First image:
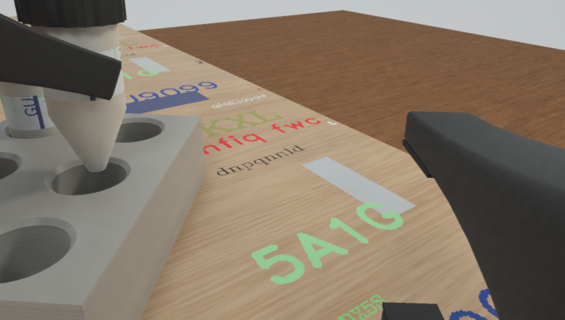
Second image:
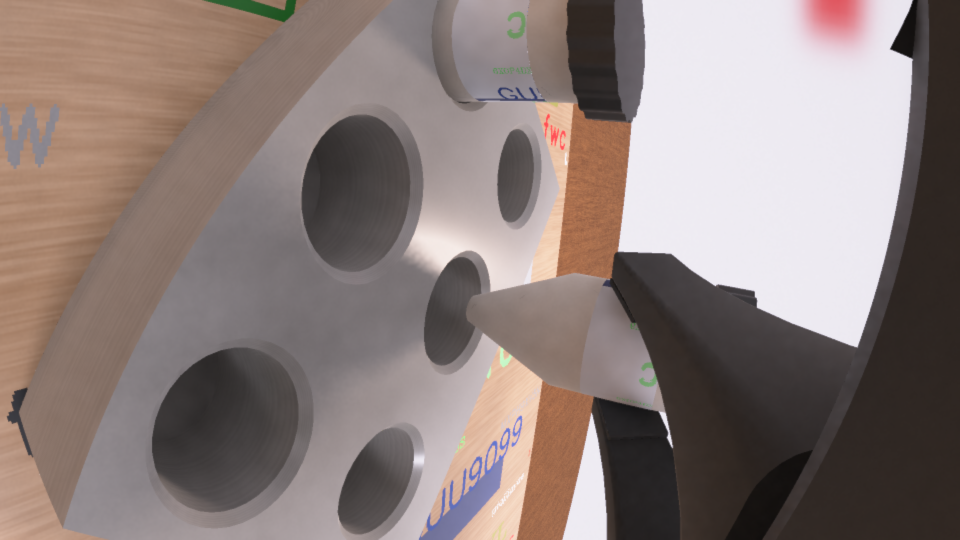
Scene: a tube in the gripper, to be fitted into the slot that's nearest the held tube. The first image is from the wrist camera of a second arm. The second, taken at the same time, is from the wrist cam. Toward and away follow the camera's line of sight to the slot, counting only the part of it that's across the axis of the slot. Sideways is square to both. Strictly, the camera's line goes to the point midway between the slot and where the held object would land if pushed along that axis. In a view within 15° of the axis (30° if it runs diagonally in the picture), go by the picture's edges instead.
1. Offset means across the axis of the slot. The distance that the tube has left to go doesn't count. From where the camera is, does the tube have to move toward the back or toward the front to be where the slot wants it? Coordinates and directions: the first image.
front

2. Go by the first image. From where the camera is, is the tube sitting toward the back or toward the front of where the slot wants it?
back

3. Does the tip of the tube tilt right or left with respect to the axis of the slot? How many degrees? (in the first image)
left, 2°

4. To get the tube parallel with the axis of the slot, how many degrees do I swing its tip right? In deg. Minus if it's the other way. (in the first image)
+2

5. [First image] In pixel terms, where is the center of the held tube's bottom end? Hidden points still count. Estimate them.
[97, 168]

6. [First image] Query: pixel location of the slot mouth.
[88, 174]

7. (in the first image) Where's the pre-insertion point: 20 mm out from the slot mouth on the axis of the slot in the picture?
[79, 129]

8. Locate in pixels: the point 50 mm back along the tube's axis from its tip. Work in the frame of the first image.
[78, 45]

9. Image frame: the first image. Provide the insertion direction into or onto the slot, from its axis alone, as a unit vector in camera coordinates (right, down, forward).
[-0.01, 0.89, 0.45]

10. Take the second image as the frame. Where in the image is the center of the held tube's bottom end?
[472, 308]

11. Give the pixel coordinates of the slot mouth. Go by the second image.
[460, 313]

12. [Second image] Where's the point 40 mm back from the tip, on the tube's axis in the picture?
[623, 342]

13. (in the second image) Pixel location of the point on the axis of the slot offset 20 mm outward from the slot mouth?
[532, 330]

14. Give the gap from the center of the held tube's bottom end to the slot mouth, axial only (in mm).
1 mm

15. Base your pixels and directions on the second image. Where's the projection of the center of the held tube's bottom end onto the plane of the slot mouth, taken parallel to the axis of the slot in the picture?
[468, 307]

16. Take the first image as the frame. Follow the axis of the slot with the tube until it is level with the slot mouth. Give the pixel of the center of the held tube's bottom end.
[97, 171]
